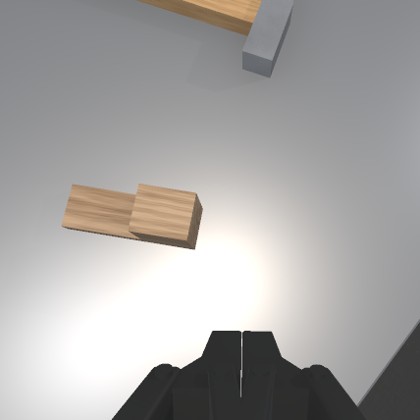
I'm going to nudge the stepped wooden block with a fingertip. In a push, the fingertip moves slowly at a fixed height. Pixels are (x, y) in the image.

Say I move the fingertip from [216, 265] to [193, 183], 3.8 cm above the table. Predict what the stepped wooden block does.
It slides, and turns counterclockwise by about 30° (seen from above).
